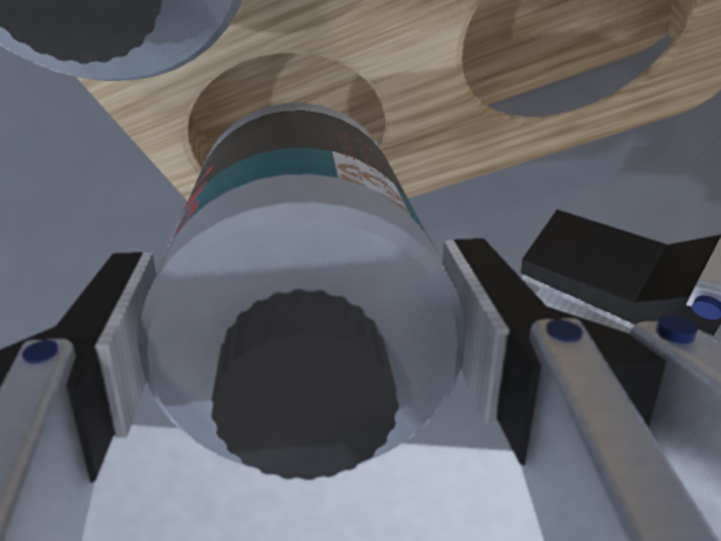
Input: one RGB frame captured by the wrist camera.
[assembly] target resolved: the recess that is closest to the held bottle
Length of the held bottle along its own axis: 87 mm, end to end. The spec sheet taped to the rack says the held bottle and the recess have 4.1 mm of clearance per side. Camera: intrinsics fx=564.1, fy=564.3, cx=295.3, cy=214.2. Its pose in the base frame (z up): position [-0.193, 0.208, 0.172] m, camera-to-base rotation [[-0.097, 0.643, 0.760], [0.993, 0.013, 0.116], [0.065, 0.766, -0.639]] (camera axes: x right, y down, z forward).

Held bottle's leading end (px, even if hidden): (296, 196)
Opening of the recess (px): (287, 139)
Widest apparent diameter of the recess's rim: 198 px
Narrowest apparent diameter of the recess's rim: 148 px
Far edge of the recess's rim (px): (293, 203)
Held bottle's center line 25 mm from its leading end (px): (297, 233)
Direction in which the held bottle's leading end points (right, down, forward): [-0.01, -0.40, 0.92]
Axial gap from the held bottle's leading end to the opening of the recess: 27 mm
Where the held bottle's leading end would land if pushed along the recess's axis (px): (290, 133)
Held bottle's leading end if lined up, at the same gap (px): (292, 202)
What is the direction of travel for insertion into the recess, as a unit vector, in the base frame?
[0.00, 0.00, -1.00]
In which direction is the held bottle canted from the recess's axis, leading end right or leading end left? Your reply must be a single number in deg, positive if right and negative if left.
1
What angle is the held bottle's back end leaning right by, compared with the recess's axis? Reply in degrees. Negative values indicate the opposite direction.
-1
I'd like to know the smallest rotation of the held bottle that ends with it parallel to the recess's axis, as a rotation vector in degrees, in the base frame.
[-5, 26, 0]
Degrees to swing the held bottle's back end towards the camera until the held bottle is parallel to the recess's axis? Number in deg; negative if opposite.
-27
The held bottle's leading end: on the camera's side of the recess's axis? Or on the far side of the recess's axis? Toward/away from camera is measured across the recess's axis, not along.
Camera's side
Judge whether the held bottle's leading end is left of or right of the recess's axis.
Right
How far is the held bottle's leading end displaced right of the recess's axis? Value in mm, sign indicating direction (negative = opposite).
1
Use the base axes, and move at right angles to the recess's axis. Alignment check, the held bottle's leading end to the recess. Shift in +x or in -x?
+x
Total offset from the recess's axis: 3 mm
